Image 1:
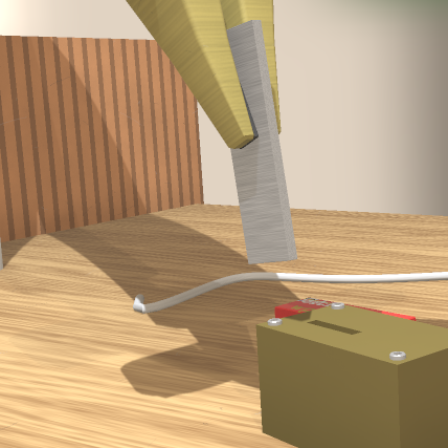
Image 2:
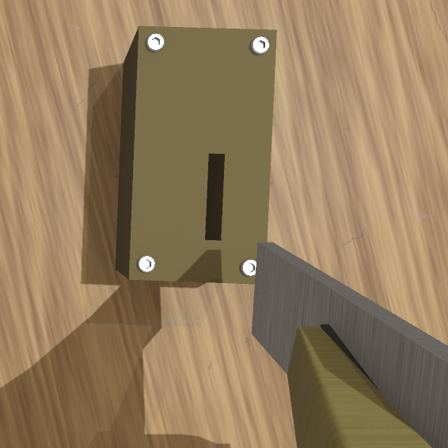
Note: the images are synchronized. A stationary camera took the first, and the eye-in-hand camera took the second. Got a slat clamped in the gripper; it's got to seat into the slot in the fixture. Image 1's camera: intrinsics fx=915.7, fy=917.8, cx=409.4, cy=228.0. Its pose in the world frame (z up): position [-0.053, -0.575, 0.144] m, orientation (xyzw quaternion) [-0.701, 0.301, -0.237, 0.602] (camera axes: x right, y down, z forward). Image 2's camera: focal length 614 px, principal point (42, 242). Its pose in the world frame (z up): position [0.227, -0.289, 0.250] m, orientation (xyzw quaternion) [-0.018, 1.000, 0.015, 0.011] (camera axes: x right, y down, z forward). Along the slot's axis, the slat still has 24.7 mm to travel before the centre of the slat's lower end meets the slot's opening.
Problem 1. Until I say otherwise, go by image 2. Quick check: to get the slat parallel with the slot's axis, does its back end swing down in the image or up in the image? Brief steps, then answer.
Leading end at (261, 288)
50 mm back along its center line: (337, 353)
If it were straight, that would be at (341, 313)
The difference has a component of 40.4 px down in the image
At about 4.76 px/mm, that's 40.4 / 4.76 = 8.5 mm
Its back end leans asin(8.5 / 50) = 10° that way, so its leading end points up in the image
So: Up

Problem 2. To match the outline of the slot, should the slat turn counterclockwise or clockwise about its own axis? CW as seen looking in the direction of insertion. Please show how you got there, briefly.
Across its leading end, its midline runs from (258, 333) to (264, 242)
Matched to the slot, that would run from (257, 333) to (266, 242)
So it's rolled about 2° counterclockwise
So: Clockwise

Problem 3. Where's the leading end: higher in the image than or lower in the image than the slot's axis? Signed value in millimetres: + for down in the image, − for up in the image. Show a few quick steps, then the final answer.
Leading end at (261, 288), slot at (214, 197)
Gap along the axis ≈ 24.7 mm
Pushed straight in, it lands at (236, 280)
Its miss has a component of 81.3 px down in the image
Scale that way ≈ 3.04 px/mm
Offset = 81.3 / 3.04 = 26.7 mm
So: 26.7

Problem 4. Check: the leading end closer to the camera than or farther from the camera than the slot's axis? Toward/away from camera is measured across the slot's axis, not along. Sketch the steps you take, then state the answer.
Image 2: leading end at (261, 288), slot at (214, 197)
Image 1: leading end at (272, 261), slot at (333, 327)
Let g be the gap along the axis, d the offset away from image 2's camera, and s the offset downward in image 2
s ≈ 26.7 mm
In image 2 it looks 8.9 mm out along the axis: 0.25 g + 0.94 d - 0.24 s = 8.9
In image 1 it looks 28.0 mm out along the axis: 0.96 g - 0.16 d + 0.21 s = 28.0
Solving: g = 24.9 mm, d = 9.7 mm
So: Farther
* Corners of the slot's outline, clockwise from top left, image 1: (306, 322), (316, 319), (362, 331), (352, 334)
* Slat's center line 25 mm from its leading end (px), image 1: (263, 201)
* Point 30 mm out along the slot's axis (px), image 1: (330, 253)
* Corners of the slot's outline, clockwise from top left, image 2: (208, 153), (224, 153), (221, 240), (204, 240)
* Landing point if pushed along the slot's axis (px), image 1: (275, 320)
